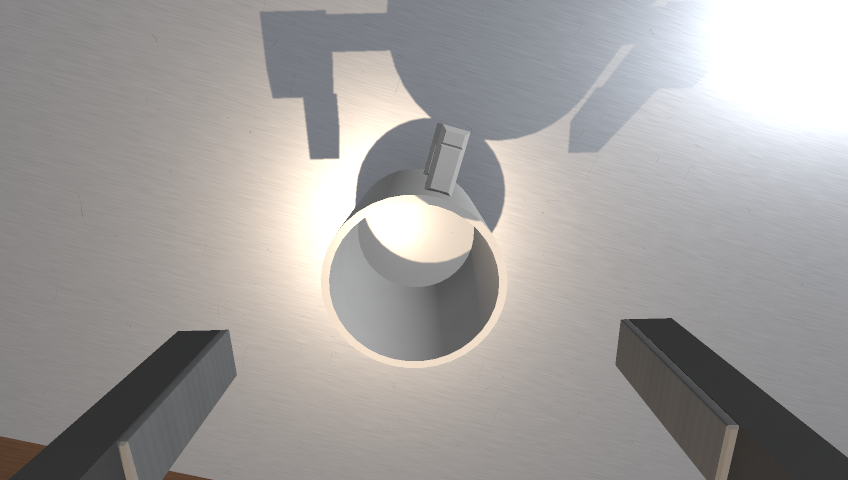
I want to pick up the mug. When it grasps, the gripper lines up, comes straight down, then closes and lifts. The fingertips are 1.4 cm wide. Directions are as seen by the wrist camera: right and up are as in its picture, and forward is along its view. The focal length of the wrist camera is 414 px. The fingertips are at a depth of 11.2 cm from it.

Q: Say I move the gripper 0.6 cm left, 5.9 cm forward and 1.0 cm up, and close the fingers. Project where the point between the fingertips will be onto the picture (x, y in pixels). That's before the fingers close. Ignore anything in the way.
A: (410, 284)

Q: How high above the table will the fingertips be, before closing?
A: 9.2 cm

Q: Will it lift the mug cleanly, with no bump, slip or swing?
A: No

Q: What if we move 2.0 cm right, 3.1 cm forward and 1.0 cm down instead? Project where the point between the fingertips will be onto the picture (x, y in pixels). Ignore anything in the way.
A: (482, 353)

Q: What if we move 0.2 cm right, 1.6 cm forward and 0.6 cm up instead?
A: (432, 314)
